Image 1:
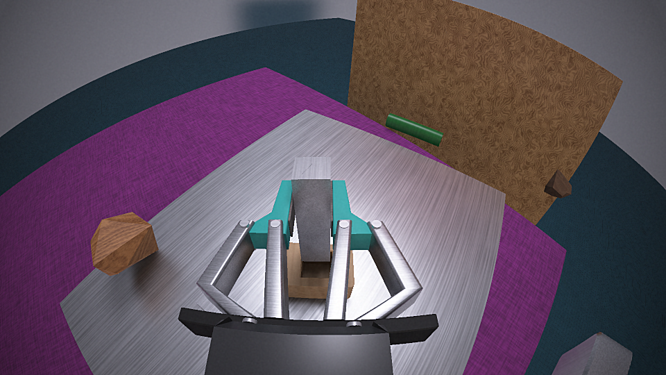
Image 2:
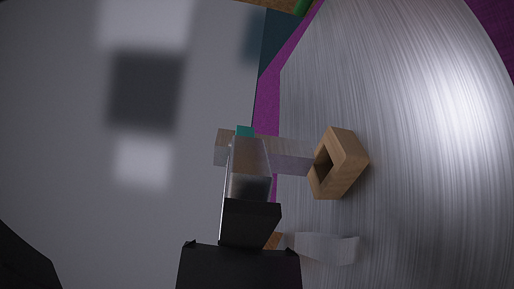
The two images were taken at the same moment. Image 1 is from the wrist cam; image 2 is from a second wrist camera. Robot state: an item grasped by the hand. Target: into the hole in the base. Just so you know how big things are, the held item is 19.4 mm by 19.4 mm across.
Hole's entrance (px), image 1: (317, 263)
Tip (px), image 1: (316, 250)
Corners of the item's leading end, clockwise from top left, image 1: (303, 239), (330, 239), (330, 261), (301, 261)
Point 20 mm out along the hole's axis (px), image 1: (317, 248)
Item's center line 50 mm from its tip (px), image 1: (313, 197)
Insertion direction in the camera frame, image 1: [-0.05, 0.72, 0.70]
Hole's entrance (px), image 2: (321, 164)
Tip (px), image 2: (308, 159)
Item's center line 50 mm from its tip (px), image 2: (244, 150)
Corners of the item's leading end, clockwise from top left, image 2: (310, 141), (315, 158), (306, 176), (302, 159)
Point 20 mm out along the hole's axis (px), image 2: (298, 161)
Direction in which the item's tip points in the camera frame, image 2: [0.98, 0.14, 0.12]
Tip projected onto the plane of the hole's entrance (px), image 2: (319, 160)
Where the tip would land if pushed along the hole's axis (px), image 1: (316, 257)

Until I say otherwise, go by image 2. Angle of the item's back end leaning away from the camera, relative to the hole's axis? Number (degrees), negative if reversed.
+5

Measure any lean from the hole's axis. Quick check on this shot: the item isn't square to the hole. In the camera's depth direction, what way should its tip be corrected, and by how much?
Away from the camera, 5°

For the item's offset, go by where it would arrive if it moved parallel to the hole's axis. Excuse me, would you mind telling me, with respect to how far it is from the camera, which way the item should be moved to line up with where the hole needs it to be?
Nearer the camera

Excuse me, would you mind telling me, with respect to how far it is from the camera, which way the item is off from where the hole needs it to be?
Too far from the camera
